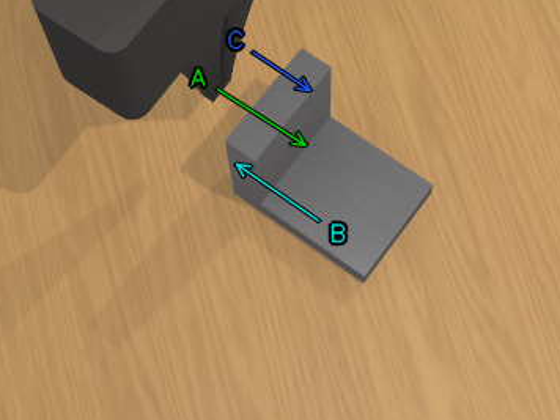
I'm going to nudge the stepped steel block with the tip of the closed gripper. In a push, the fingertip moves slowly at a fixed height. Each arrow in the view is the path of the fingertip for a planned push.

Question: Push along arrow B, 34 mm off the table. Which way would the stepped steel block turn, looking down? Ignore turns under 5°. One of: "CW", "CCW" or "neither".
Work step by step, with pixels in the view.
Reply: The push goes from (319, 220) to (236, 164).
In the view, it goes mostly left.
The center of mass is at (306, 158). Projected to the push's height, it's at (306, 148).
The push's line passes below the center of mass.
Pushing left, below the center of mass, turns it clockwise.
Answer: CW
